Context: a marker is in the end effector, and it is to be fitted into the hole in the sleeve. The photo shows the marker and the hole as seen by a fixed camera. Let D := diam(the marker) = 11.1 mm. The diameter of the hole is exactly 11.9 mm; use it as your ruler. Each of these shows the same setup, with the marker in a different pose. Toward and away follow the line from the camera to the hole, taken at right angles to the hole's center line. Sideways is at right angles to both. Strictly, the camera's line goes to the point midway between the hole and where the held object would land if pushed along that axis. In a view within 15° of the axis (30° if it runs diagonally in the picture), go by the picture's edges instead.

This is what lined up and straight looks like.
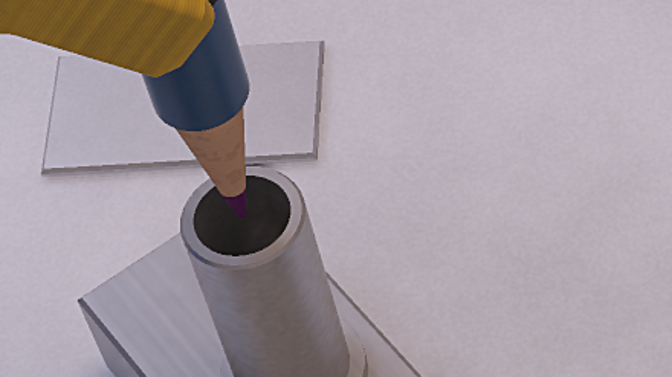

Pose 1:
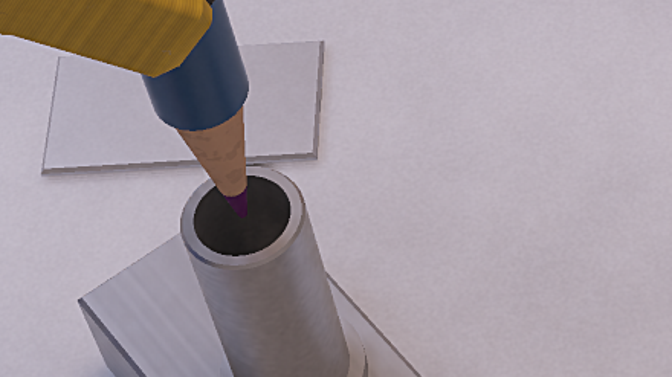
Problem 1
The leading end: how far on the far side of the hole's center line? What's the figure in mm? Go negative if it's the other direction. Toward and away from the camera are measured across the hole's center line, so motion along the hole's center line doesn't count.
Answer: 0.0

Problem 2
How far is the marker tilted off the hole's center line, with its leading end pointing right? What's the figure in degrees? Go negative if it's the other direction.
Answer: 0

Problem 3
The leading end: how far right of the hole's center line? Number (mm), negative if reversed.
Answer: +0.1

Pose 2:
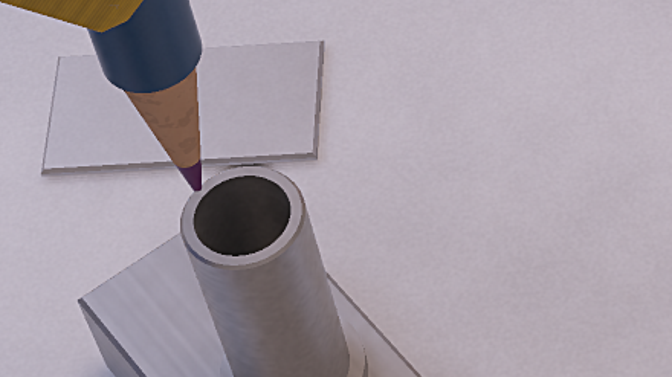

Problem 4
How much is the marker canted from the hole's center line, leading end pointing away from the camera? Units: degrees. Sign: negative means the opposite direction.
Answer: -1

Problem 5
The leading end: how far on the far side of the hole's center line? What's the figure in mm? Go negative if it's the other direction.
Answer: -2.7

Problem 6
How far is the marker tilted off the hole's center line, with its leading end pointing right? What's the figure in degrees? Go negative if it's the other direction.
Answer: 0

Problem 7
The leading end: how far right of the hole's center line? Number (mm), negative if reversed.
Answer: -3.9

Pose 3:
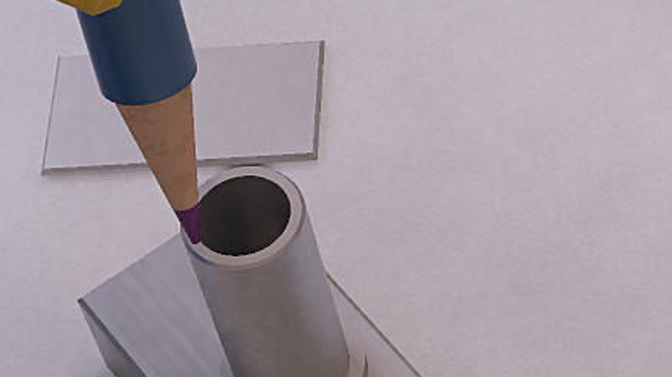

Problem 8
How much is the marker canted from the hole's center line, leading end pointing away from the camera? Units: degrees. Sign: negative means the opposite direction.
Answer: -16

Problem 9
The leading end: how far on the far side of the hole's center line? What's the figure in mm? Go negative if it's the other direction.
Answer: -4.5

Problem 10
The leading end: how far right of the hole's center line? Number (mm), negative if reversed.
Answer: -6.2

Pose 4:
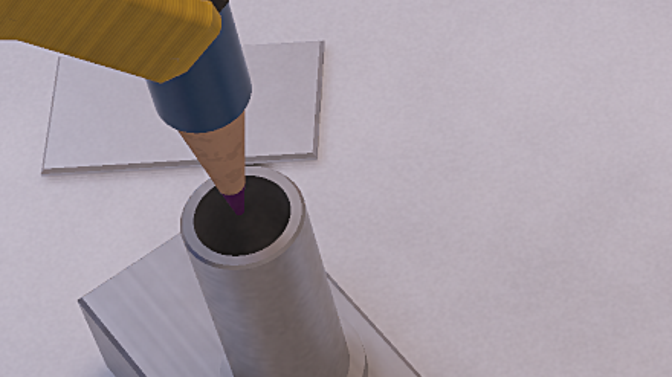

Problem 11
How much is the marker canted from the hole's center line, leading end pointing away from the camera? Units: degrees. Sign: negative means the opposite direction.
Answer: +2

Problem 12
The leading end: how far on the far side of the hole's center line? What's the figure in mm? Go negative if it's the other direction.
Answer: +0.1

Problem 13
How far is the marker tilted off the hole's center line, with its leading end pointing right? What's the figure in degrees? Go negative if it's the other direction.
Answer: -1

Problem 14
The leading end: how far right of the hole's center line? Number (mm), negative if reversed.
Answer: -0.1

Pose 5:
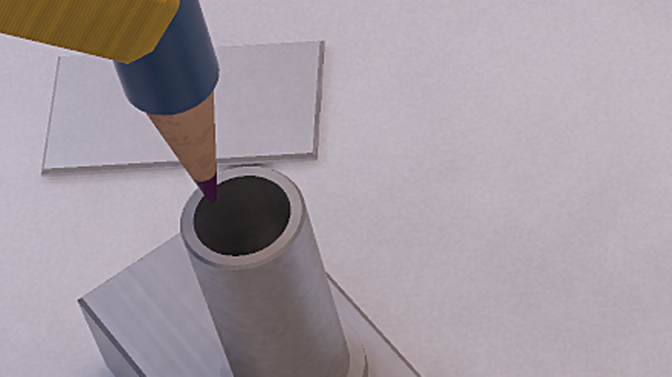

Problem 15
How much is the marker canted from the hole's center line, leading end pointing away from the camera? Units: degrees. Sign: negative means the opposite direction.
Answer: 0

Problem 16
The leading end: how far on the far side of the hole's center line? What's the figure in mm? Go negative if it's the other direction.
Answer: +3.7

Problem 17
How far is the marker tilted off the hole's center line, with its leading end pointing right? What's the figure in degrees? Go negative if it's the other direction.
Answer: 0

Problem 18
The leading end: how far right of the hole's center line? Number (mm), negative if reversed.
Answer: -2.7

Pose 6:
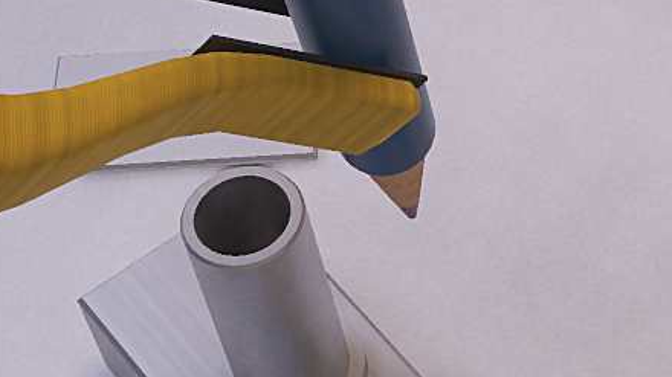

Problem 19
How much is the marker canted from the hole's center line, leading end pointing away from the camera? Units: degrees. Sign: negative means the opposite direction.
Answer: +12

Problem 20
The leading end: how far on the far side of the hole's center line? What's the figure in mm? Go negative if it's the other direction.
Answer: -8.6

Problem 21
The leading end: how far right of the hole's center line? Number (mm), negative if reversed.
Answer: +19.5

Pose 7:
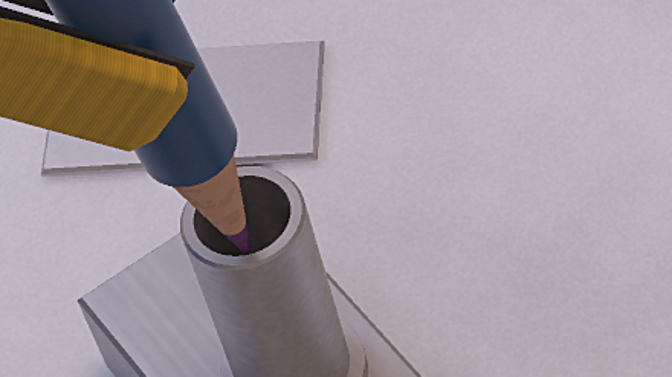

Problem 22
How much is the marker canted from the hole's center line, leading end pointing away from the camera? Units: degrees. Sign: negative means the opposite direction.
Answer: +4

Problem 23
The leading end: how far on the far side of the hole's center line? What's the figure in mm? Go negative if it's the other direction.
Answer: -4.9

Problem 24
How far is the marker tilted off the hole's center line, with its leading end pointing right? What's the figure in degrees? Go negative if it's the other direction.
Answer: +5
